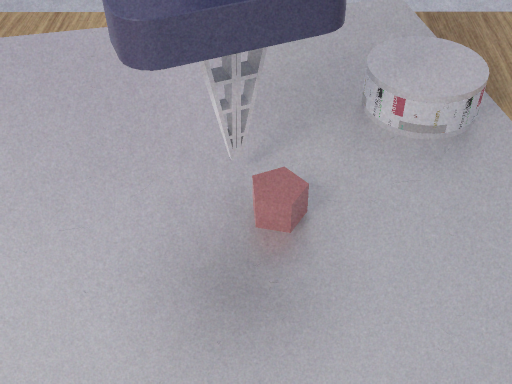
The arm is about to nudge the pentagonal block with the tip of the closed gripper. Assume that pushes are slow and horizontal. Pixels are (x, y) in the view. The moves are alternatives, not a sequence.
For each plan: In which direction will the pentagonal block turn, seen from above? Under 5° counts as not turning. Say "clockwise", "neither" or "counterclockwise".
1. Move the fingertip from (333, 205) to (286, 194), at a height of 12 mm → counterclockwise
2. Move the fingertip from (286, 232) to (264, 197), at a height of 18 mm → clockwise
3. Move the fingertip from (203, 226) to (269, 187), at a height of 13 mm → clockwise
